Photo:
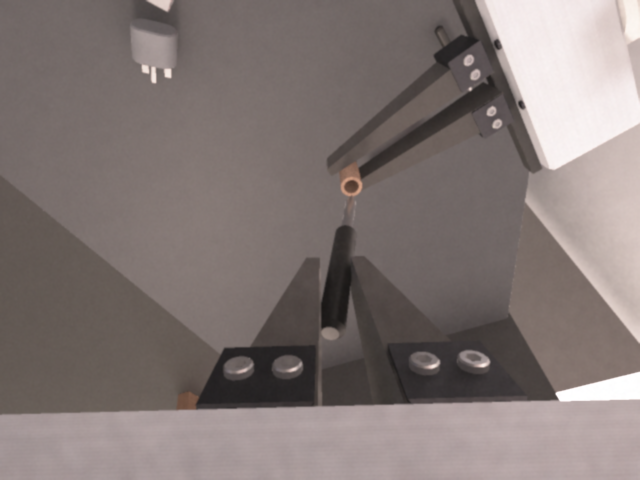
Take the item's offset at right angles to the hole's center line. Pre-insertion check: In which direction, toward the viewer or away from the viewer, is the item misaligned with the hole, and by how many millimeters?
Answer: Away from the viewer, 4.5 mm
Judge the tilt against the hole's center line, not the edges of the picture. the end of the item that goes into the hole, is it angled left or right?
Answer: right
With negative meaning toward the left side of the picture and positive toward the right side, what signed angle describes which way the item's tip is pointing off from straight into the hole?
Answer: +9°
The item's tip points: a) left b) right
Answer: b
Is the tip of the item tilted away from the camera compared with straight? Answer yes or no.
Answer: yes
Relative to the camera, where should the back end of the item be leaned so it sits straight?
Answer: Away from the camera
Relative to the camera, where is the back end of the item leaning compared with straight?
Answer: Toward the camera
